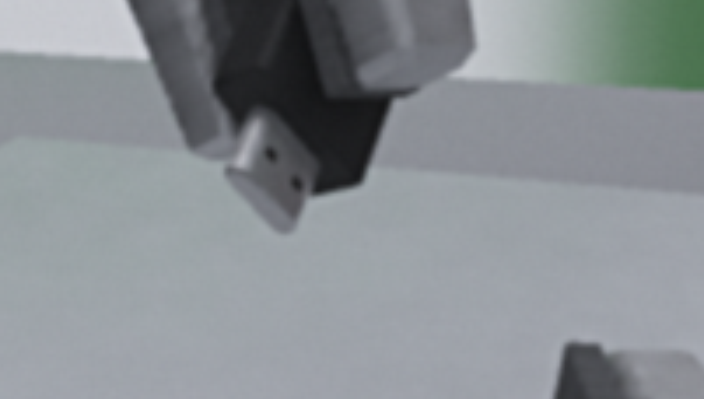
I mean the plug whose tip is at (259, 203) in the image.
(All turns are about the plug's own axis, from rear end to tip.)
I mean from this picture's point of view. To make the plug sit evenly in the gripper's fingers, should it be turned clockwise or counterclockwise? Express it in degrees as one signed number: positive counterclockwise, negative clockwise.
8

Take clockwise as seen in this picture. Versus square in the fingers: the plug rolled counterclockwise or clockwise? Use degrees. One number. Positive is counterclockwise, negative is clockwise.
-8

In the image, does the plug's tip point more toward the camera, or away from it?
toward

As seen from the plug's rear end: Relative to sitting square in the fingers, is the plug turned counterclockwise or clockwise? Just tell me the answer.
counterclockwise
